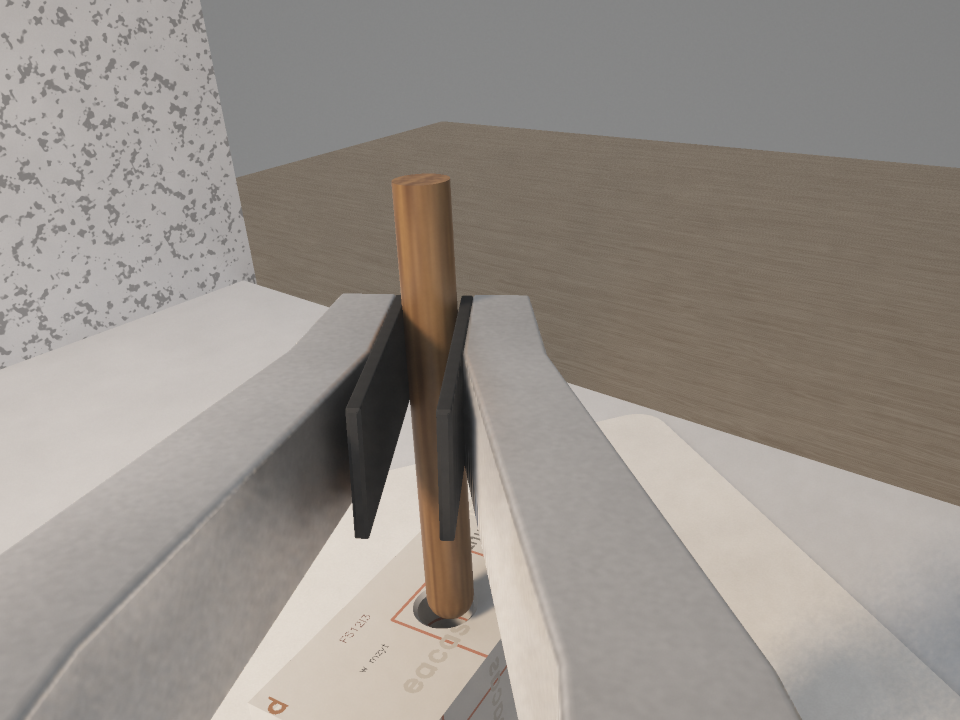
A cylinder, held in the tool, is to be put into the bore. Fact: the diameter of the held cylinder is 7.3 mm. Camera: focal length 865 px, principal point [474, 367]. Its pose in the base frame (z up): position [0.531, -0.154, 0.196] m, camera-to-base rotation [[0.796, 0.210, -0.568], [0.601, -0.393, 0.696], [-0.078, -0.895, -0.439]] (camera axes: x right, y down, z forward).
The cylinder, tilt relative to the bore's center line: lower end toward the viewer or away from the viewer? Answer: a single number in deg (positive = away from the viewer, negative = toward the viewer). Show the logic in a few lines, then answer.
If it were straight, the cylinder would be seen about 48° from end-on
It's seen about 51° from end-on
Its top leans 51 - 48 = 3° away from the viewer, so its lower end points toward the viewer
=> -3
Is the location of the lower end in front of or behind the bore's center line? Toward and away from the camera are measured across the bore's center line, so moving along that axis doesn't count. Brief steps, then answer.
Lower end at [451, 613], bore at [445, 605]
Gap along the axis ≈ 0.2 mm
Pushed straight in, it lands at [451, 614]
Its miss has a component of 9.5 px toward the viewer
Scale that way ≈ 4.4 px/mm
Offset = 9.5 / 4.4 = 2.2 mm
=> In front
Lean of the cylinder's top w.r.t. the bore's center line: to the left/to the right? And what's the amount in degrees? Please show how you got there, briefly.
Lower end at [451, 613]
50 mm back along its center line: [429, 308]
If it were straight, that would be at [416, 315]
The difference has a component of 13.9 px to the right
At about 7.67 px/mm, that's 13.9 / 7.67 = 1.8 mm
Its top leans asin(1.8 / 50) = 2° that way, so its lower end points to the left
=> Right, 2°
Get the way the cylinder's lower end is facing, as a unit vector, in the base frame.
[0.00, -0.05, -1.00]
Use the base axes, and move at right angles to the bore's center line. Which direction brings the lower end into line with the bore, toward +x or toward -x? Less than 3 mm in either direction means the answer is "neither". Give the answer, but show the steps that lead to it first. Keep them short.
Move to the right ≈ -0.8 mm, along [0.73, 0.69, 0.00]
Move away from the viewer ≈ 2.2 mm, along [-0.69, 0.73, 0.00]
x: -0.8 × 0.73 + 2.2 × -0.69 = -2.1 mm
=> neither
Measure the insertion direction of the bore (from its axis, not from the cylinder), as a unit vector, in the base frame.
[0.00, 0.00, -1.00]
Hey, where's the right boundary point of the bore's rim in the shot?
[473, 601]
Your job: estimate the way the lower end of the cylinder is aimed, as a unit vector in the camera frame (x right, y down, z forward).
[0.05, 0.92, 0.40]
